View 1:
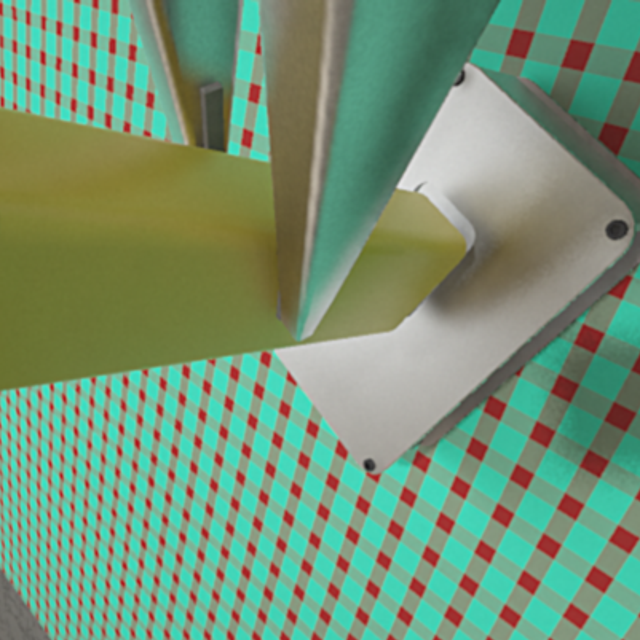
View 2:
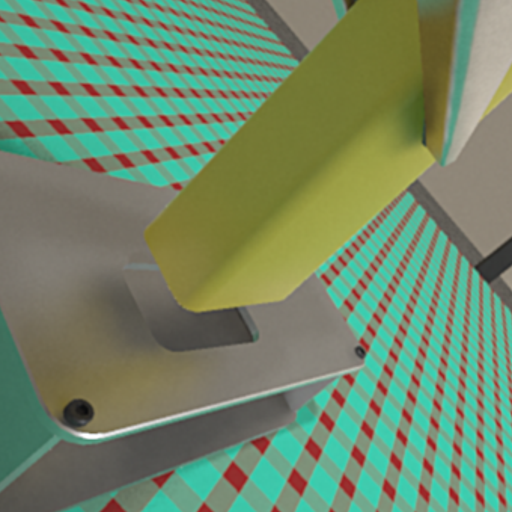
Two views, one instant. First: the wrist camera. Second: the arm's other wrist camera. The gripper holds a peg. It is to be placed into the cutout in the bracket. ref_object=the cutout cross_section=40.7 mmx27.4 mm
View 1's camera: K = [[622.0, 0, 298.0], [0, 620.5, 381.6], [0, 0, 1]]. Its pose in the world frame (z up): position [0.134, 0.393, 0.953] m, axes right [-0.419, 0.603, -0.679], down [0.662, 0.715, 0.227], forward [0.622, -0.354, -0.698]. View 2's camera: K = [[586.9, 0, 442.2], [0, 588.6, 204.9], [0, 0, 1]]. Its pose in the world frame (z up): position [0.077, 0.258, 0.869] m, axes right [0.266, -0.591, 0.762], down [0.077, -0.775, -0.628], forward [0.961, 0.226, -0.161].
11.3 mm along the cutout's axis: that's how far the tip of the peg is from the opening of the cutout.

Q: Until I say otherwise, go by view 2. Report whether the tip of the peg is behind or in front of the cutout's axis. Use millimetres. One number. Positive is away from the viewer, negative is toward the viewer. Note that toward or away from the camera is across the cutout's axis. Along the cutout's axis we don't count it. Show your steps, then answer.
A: View 2: tip at (218, 267), cutout at (197, 305)
View 1: tip at (402, 264), cutout at (413, 252)
Let g be the gap along the axis, d the offset away from view 2's camera, and s the offset downward in view 2
s ≈ -3.8 mm
In view 2 it looks 10.4 mm out along the axis: 0.85 g + 0.53 d + 0.01 s = 10.4
In view 1 it looks 3.1 mm across the axis (down is positive): 0.91 d - 0.4 s = 3.1
Solving: g = 11.2 mm, d = 1.7 mm
=> 1.7
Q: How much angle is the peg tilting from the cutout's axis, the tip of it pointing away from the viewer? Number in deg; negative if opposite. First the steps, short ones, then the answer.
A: If it were straight, the peg would be seen about 61° from end-on
It's seen about 54° from end-on
Its back end leans 61 - 54 = 7° toward the viewer, so its tip points away from the viewer
=> 7
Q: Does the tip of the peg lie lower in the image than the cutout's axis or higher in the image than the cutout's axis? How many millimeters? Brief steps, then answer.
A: Tip at (218, 267), cutout at (197, 305)
Gap along the axis ≈ 11.3 mm
Pushed straight in, it lands at (190, 292)
Its miss has a component of 14.1 px toward the top of the picture
Scale that way ≈ 3.66 px/mm
Offset = 14.1 / 3.66 = 3.9 mm
=> Higher, 3.9 mm
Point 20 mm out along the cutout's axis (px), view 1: (378, 258)
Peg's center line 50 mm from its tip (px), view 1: (305, 263)
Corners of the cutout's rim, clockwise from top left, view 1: (424, 174), (481, 235), (403, 324), (356, 267)
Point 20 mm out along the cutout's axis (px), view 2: (248, 260)
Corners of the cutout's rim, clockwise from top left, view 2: (115, 262), (223, 268), (264, 341), (162, 354)
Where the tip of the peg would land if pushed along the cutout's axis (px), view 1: (422, 261)
